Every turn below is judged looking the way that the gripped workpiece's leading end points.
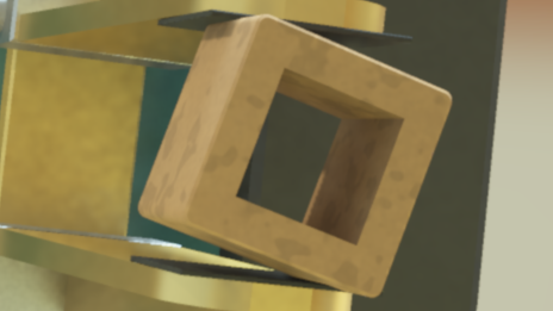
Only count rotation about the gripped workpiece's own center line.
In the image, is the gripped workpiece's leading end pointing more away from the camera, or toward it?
Toward
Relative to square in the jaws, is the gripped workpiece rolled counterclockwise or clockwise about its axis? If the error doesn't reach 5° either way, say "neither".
Counterclockwise
